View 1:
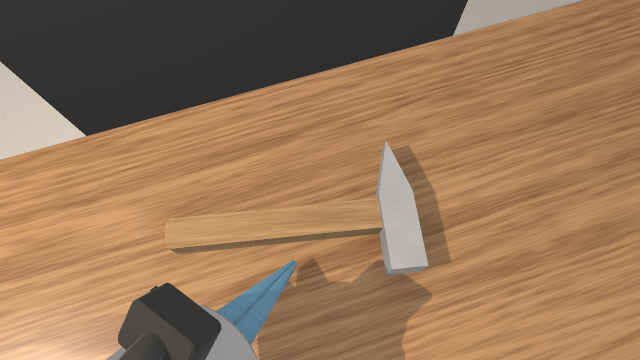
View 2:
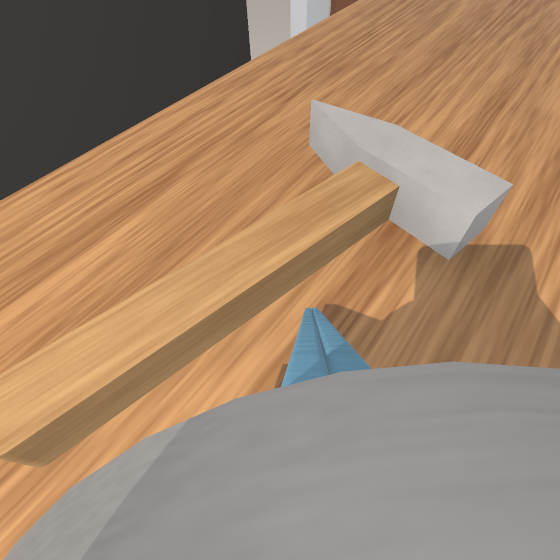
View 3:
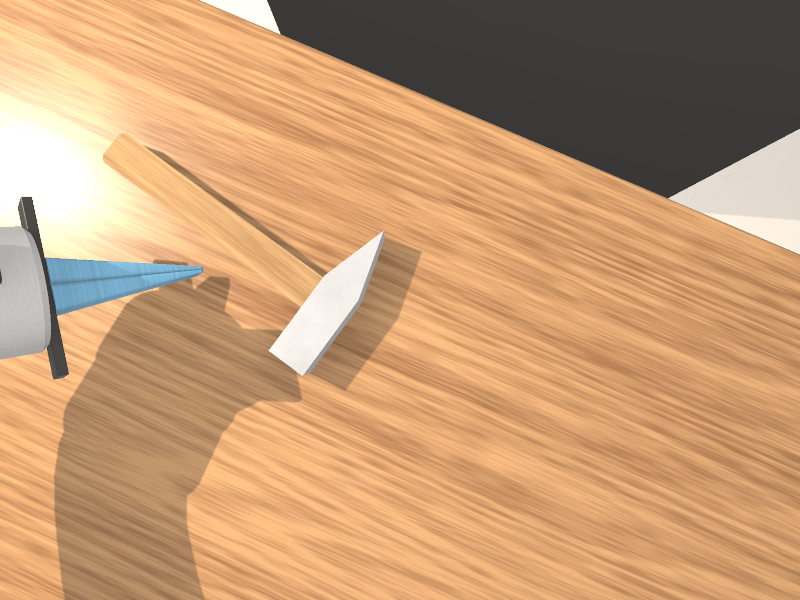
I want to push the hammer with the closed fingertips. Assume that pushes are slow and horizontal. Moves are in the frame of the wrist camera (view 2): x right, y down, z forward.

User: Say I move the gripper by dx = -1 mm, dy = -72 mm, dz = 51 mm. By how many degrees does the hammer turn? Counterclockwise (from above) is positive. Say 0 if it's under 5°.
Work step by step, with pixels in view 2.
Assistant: The push goes from [311, 321] to [300, 176].
In view 2, it goes mostly up.
The center of mass is at [386, 185].
The push's line passes left of the center of mass.
Pushing up, left of the center of mass, turns it clockwise.
Answer: -44
